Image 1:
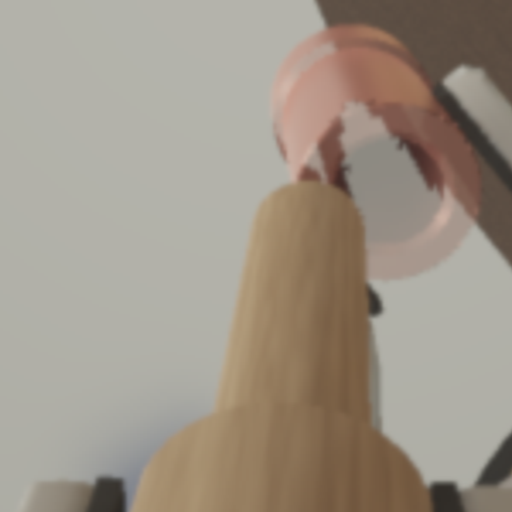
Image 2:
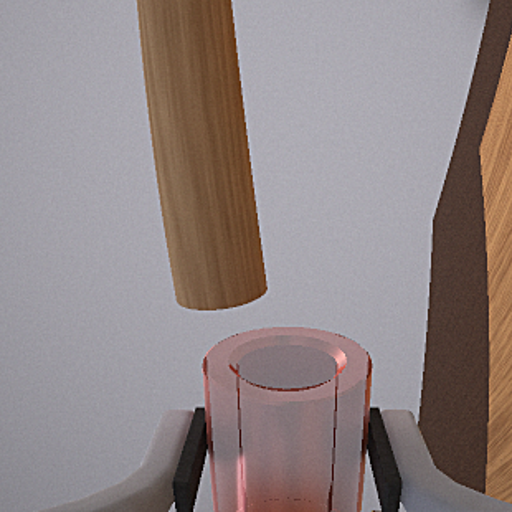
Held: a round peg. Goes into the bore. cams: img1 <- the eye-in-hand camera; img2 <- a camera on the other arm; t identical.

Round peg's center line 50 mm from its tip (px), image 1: (288, 458)
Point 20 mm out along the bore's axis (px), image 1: (412, 245)
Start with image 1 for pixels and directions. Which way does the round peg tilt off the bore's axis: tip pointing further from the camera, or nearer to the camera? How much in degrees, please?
Nearer, 2°
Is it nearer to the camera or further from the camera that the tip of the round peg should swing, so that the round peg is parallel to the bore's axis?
Further
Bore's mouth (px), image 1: (390, 194)
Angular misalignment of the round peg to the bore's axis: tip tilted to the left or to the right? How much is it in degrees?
Right, 6°
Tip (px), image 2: (221, 293)
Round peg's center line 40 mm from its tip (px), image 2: (188, 39)
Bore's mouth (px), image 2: (287, 359)
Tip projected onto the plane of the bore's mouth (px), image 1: (304, 211)
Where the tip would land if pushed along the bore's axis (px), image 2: (223, 342)
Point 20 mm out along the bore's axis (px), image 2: (287, 235)
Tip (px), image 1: (308, 233)
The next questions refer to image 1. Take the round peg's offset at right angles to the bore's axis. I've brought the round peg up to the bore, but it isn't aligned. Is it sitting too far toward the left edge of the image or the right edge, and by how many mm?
The left edge, 11.8 mm
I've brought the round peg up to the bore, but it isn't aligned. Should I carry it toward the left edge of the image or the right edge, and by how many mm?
The right edge, 11.8 mm
